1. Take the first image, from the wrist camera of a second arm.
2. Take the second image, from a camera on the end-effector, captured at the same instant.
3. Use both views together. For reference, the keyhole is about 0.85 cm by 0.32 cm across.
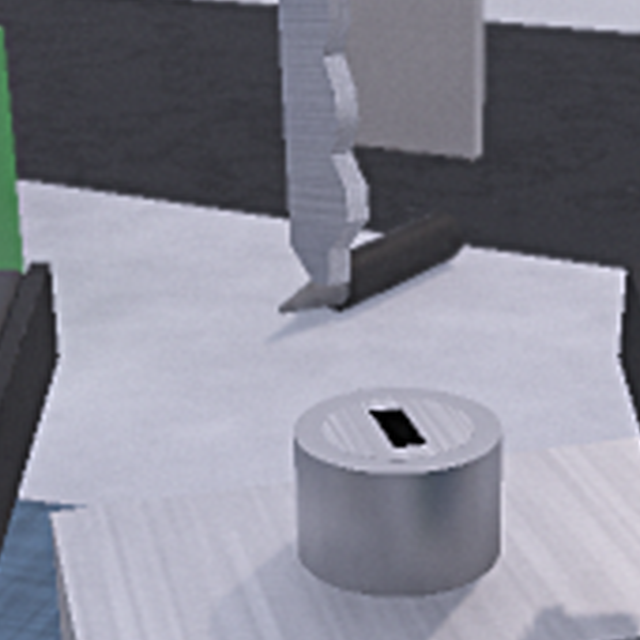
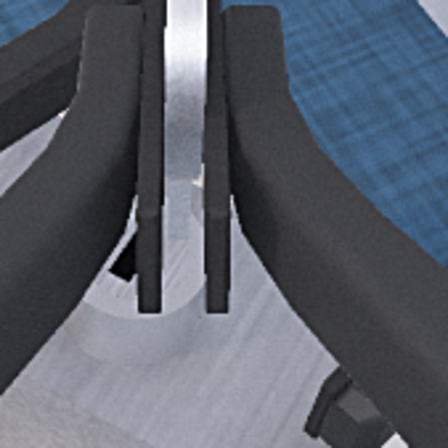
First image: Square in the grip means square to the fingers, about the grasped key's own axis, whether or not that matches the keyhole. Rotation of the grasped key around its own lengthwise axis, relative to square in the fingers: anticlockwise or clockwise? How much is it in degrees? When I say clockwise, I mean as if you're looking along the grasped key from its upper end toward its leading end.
1° clockwise
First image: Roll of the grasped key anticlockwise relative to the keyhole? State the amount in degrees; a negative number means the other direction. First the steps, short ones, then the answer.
Across its leading end, its midline runs from [321, 283] to [341, 279]
Matched to the keyhole, that would run from [318, 282] to [344, 280]
So it's rolled about 28° anticlockwise
=> 28
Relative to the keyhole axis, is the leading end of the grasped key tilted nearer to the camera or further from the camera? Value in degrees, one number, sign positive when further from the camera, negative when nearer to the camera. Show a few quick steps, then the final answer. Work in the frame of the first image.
If it were straight, the grasped key would be seen about 71° from end-on
It's seen about 79° from end-on
Its upper end leans 79 - 71 = 8° further from the camera, so its leading end points nearer to the camera
=> -8
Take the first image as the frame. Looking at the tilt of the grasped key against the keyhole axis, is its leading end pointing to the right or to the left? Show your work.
Leading end at [331, 281]
20 mm back along its center line: [320, 51]
If it were straight, that would be at [326, 55]
The difference has a component of 6.6 px to the left
At about 11.85 px/mm, that's 6.6 / 11.85 = 0.6 mm
Its upper end leans asin(0.6 / 20) = 2° that way, so its leading end points to the right
=> Right
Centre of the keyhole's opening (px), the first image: [397, 427]
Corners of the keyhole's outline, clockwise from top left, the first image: [368, 411], [401, 407], [428, 444], [393, 449]
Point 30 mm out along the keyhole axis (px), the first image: [395, 102]
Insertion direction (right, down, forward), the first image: [0.02, 0.93, 0.36]
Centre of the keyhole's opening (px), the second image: [135, 252]
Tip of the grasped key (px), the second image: [178, 220]
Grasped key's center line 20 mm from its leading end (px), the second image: [181, 137]
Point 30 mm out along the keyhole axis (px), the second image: [155, 108]
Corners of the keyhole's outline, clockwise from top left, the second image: [141, 222], [163, 233], [129, 283], [107, 271]
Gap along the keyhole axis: 14.1 mm
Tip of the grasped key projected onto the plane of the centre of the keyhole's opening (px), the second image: [167, 281]
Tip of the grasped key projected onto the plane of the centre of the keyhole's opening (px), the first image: [334, 428]
